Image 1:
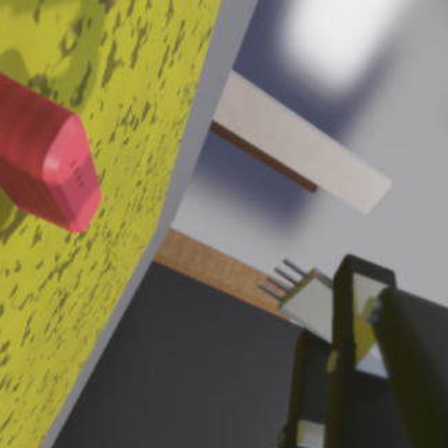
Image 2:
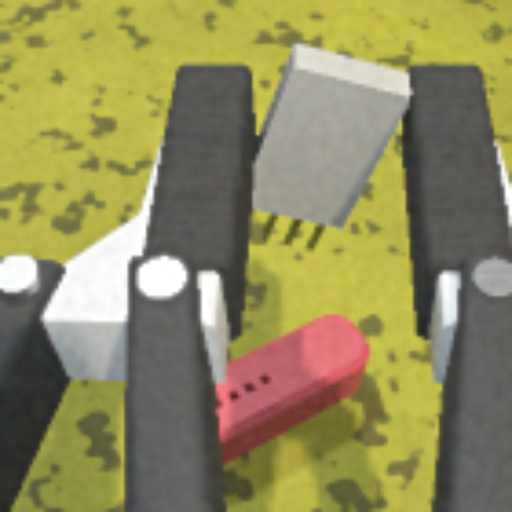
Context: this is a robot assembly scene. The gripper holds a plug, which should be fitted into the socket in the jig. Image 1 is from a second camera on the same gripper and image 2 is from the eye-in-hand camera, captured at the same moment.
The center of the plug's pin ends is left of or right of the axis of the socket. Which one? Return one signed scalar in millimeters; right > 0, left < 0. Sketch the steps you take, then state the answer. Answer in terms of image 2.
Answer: Tip at [275, 240], socket at [241, 391]
Gap along the axis ≈ 43.8 mm
Pushed straight in, it lands at [250, 386]
Its miss has a component of 7.5 px right
Scale that way ≈ 5.41 px/mm
Offset = 7.5 / 5.41 = 1.4 mm
Final answer: 1.4
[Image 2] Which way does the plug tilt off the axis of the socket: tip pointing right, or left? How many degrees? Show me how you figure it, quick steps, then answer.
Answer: Tip at [275, 240]
30 mm back along its center line: [344, 91]
If it were straight, that would be at [302, 85]
The difference has a component of 41.9 px right
At about 8.2 px/mm, that's 41.9 / 8.2 = 5.1 mm
Its back end leans asin(5.1 / 30) = 10° that way, so its tip points left
Final answer: 10° left
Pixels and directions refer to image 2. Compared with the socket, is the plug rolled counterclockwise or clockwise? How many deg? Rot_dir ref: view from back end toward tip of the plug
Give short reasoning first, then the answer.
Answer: Across its tip, its midline runs from [237, 231] to [312, 248]
Matched to the socket, that would run from [242, 251] to [306, 229]
So it's rolled about 36° clockwise
Final answer: 36° clockwise
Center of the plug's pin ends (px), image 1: [271, 272]
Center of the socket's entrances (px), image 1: [78, 175]
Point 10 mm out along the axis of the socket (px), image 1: [129, 200]
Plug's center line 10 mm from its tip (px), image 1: [301, 293]
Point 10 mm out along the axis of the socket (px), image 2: [245, 364]
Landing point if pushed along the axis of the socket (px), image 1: [79, 178]
